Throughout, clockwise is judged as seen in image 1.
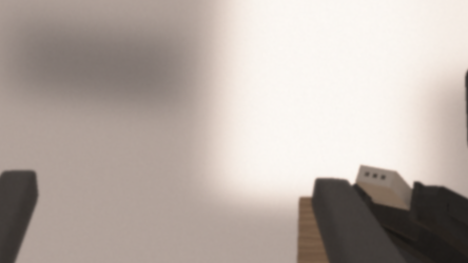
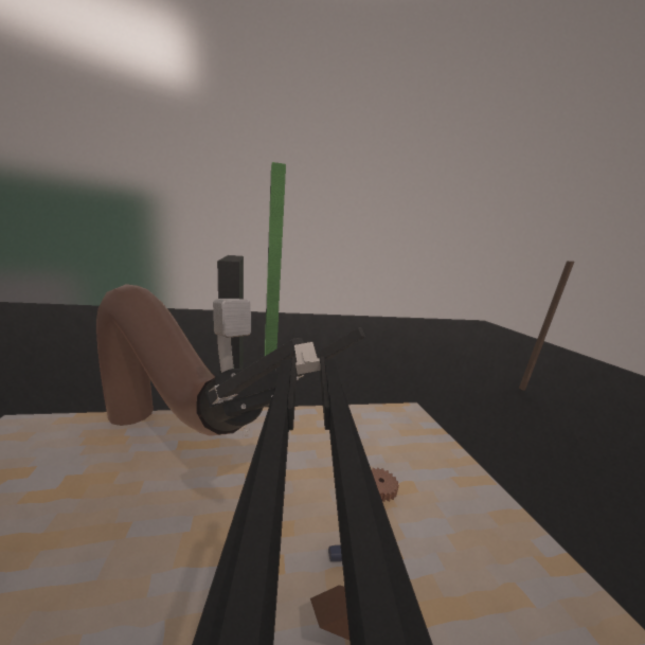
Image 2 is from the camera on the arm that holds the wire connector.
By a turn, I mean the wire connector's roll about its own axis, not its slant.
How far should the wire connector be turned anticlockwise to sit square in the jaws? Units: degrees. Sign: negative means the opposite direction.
7.3

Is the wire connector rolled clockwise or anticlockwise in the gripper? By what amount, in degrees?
7.3° clockwise
